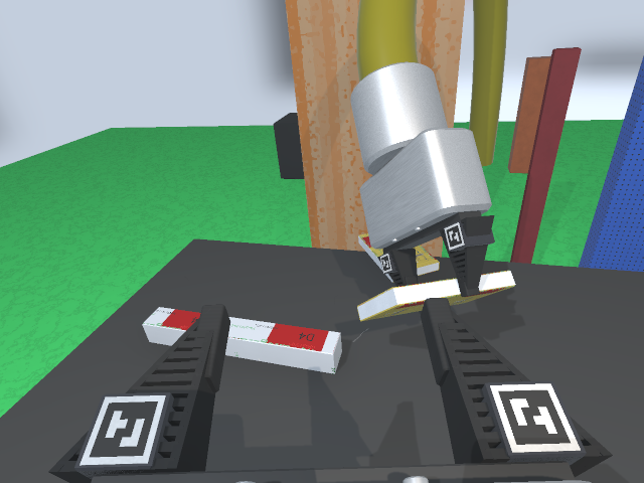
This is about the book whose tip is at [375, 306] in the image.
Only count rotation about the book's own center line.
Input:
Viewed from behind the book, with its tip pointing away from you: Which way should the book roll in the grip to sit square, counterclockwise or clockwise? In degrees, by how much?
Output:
7° counterclockwise
